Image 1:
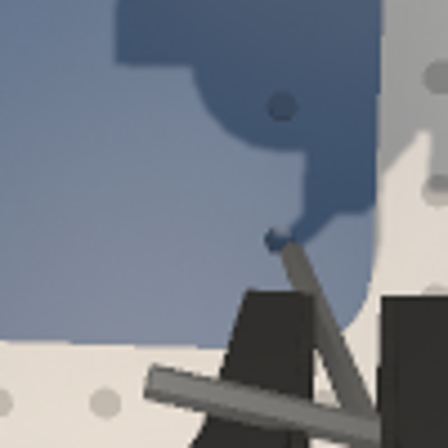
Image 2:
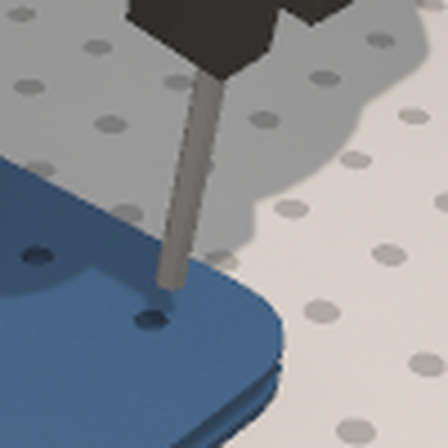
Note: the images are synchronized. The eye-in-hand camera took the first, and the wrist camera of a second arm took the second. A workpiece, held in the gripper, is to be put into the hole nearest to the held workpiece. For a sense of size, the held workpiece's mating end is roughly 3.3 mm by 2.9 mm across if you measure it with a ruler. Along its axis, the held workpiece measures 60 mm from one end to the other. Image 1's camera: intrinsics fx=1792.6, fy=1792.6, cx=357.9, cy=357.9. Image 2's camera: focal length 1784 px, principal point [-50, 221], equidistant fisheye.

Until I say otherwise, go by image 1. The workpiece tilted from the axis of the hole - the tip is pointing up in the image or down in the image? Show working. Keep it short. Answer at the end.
Tip at [292, 254]
50 mm back along its center line: [354, 399]
If it were straight, that would be at [271, 380]
The difference has a component of 21.4 px down in the image
At about 10.08 px/mm, that's 21.4 / 10.08 = 2.1 mm
Its back end leans asin(2.1 / 50) = 2° that way, so its tip points up in the image
=> up

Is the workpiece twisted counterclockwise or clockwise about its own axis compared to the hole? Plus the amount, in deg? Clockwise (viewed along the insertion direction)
Hard to tell from this view: probably between 43 deg clockwise and 4 deg clockwise. A closer look or another angle would help.

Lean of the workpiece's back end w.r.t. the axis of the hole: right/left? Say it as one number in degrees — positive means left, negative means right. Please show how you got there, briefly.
Tip at [292, 254]
50 mm back along its center line: [354, 399]
If it were straight, that would be at [271, 380]
The difference has a component of 82.0 px right
At about 10.59 px/mm, that's 82.0 / 10.59 = 7.7 mm
Its back end leans asin(7.7 / 50) = 9° that way, so its tip points left
=> -9

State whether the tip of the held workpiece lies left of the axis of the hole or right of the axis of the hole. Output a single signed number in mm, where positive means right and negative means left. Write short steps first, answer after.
Tip at [292, 254], hole at [278, 240]
Gap along the axis ≈ 4.2 mm
Pushed straight in, it lands at [293, 246]
Its miss has a component of 14.8 px right
Scale that way ≈ 8.13 px/mm
Offset = 14.8 / 8.13 = 1.8 mm
=> 1.8
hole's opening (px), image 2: [150, 320]
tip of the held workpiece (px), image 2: [169, 283]
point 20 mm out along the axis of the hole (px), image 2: [158, 164]
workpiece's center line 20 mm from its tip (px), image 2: [203, 116]
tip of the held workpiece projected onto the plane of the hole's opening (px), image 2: [167, 315]

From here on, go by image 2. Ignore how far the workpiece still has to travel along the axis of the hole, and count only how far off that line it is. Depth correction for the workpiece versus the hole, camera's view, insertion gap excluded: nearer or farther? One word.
nearer

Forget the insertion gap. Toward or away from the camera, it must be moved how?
Toward the camera
